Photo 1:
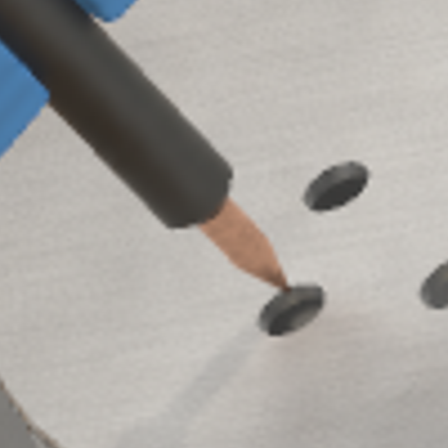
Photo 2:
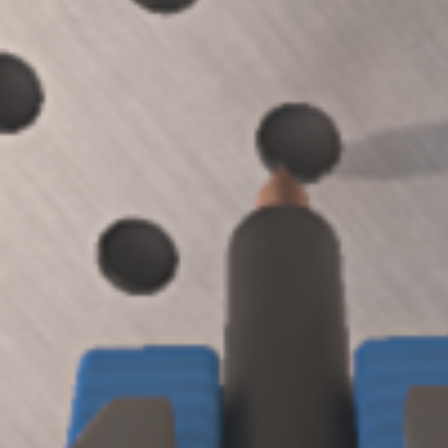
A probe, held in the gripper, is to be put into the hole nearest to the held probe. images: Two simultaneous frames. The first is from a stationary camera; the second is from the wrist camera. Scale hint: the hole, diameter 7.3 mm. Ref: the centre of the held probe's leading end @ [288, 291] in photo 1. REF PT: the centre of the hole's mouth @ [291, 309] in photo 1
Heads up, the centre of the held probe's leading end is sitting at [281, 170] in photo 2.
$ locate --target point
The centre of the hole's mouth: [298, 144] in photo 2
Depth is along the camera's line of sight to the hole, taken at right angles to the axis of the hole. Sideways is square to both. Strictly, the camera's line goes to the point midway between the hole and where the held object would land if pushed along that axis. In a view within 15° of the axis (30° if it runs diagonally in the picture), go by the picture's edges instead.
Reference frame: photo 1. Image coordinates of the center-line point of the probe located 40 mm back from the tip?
[46, 36]

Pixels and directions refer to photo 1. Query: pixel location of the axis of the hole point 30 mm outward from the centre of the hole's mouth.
[166, 83]

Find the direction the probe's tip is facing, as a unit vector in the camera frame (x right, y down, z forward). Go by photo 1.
[0.53, 0.70, 0.48]

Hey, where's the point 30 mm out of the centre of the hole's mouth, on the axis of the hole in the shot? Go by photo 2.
[222, 283]

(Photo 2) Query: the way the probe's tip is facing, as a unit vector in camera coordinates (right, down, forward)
[-0.07, -0.45, 0.89]

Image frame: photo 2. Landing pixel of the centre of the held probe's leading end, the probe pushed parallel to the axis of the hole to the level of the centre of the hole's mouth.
[281, 169]

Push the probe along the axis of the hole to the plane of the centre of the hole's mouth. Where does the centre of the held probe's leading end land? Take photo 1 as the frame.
[289, 293]

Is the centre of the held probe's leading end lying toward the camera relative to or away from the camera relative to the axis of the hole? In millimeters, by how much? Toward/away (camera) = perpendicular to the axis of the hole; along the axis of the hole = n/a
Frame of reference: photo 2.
Away, 3 mm

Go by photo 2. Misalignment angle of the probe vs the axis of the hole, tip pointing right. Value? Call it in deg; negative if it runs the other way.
-12

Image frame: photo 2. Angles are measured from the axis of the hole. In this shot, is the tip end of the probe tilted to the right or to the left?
It's tilted to the left.
